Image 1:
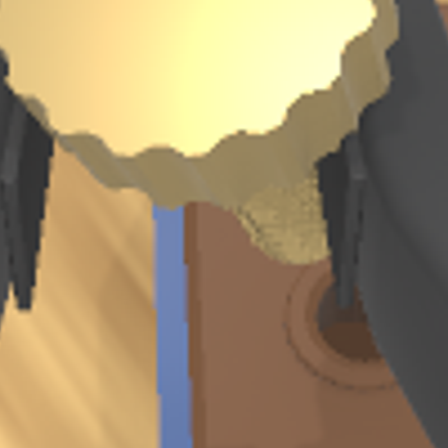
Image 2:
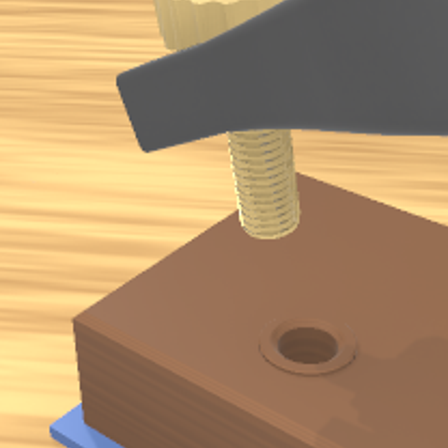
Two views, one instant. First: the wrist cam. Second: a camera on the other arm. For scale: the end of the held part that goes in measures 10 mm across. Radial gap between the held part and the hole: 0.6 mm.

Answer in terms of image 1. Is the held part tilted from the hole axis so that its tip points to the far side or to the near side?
far side
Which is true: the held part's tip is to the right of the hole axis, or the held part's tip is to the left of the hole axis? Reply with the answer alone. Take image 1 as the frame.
left
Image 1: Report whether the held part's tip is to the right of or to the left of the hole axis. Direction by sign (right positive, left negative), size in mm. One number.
-8.6
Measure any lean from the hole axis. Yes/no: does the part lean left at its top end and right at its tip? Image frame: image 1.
yes
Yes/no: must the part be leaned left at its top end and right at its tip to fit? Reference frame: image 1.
no
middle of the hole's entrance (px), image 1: [367, 313]
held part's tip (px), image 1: [302, 216]
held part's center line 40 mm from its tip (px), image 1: [203, 20]
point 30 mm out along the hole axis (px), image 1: [397, 231]
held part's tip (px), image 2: [270, 221]
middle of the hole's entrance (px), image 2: [308, 339]
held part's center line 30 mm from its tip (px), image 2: [249, 64]
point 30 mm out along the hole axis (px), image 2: [314, 197]
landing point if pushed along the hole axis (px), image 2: [268, 355]
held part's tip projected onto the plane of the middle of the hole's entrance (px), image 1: [292, 295]
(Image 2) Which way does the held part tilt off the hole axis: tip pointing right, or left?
right
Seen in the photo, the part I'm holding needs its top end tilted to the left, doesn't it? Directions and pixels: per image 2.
No
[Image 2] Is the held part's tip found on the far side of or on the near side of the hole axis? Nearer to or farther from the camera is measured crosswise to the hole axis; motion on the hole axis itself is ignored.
near side
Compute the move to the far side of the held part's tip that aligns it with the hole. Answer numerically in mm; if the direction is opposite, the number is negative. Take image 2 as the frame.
4.9
